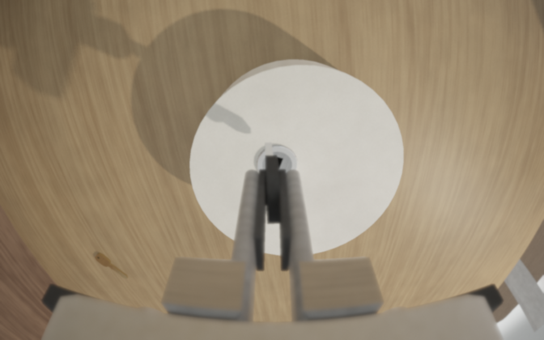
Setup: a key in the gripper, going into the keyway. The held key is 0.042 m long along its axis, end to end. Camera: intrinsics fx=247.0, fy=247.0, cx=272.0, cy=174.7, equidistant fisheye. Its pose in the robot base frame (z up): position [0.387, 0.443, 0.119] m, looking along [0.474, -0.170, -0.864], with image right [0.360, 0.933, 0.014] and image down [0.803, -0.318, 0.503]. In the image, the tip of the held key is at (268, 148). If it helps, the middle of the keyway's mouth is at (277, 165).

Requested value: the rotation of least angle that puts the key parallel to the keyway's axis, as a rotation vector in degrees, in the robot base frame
[2, -1, 0]
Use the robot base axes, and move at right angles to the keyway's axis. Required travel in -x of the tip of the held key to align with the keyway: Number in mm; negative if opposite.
-12
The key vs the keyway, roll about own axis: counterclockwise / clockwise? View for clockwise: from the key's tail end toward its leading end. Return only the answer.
counterclockwise
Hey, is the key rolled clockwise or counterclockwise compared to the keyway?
counterclockwise
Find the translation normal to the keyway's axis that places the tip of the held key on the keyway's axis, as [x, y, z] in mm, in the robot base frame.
[12.2, -0.1, 0.0]
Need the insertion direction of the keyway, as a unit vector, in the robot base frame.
[0.00, 0.00, -1.00]
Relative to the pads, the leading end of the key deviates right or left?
left
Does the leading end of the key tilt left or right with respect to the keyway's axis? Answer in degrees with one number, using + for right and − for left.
-2
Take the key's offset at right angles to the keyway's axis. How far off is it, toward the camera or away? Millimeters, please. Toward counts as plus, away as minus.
+12 mm
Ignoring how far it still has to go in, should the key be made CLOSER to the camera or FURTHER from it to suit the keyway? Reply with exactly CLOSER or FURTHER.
FURTHER
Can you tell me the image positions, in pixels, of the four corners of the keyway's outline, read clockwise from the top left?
(277, 156), (283, 158), (277, 173), (271, 171)
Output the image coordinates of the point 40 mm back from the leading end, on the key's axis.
(273, 204)
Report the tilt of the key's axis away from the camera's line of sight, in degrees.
25 degrees
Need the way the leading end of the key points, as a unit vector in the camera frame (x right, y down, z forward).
[-0.05, -0.51, 0.86]
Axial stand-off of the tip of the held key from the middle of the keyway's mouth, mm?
6 mm
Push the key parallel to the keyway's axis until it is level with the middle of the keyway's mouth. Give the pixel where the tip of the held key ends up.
(268, 143)
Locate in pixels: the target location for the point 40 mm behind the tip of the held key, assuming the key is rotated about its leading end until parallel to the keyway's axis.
(267, 203)
